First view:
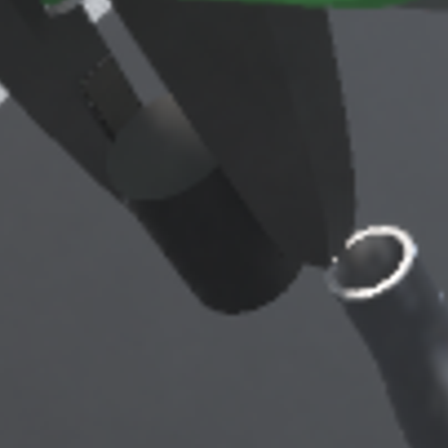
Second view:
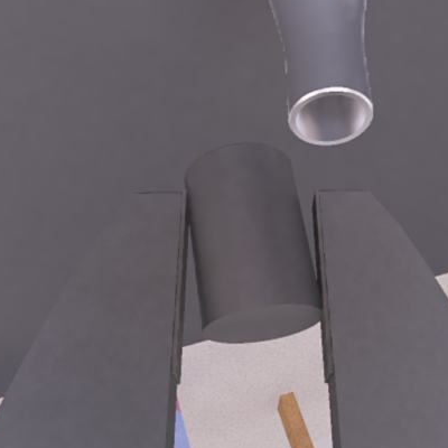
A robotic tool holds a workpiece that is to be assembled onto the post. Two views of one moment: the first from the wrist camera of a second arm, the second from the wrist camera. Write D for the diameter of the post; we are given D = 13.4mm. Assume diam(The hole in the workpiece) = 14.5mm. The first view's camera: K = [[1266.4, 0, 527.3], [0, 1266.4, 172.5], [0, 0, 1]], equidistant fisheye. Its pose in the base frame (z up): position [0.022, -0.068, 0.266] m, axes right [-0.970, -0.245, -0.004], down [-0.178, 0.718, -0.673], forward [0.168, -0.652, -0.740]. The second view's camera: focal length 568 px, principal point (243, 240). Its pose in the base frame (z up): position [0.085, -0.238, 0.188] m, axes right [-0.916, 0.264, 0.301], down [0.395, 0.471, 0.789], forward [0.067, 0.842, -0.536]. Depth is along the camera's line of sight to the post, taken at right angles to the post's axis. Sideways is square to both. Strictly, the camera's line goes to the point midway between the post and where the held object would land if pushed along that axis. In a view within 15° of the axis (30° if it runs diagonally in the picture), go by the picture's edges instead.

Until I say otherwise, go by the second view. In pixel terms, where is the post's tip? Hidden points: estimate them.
(330, 119)
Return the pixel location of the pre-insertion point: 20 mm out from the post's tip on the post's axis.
(341, 227)
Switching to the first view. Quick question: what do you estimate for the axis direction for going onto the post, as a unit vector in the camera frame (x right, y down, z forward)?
[0.31, 0.70, 0.65]
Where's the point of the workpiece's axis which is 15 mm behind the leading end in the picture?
(205, 197)
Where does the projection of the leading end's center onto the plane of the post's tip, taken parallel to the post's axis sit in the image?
(262, 282)
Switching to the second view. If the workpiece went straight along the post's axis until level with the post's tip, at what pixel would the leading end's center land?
(238, 151)
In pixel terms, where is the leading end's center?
(238, 173)
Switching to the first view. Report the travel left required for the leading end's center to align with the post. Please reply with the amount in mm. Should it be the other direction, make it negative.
-14
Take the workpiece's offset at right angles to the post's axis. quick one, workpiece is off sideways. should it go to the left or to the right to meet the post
to the right
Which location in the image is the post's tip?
(368, 261)
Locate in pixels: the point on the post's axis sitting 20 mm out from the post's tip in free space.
(309, 160)
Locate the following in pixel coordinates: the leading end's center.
(248, 261)
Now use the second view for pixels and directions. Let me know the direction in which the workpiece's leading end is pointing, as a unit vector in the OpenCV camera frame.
[-0.15, -0.90, 0.42]
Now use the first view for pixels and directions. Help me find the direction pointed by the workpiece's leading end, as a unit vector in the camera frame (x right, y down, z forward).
[0.22, 0.61, 0.76]
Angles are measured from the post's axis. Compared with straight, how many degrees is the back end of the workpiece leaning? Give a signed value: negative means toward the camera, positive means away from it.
-9.2°
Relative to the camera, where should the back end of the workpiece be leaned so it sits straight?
Away from the camera
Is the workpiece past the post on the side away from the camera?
Yes
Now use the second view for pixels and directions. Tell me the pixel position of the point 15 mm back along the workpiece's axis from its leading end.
(251, 255)
